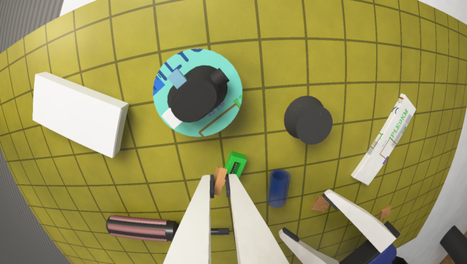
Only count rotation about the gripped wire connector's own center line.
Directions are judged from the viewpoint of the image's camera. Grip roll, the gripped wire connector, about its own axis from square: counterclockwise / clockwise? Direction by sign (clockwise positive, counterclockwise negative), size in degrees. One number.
19.4
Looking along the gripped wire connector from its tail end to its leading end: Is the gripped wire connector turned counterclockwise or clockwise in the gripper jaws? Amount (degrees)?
Clockwise, 19.4°
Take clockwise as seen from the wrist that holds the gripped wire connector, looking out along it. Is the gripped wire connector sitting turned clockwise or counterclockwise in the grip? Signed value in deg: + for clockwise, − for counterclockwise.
19.4
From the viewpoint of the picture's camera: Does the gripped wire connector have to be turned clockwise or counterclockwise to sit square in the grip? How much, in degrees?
Counterclockwise, 19.4°
